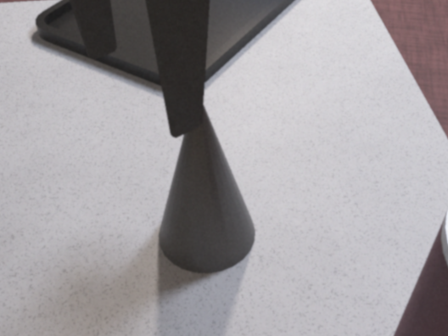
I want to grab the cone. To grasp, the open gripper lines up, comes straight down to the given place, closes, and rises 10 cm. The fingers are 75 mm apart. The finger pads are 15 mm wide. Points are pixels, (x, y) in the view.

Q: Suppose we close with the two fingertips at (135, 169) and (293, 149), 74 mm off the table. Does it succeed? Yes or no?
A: No
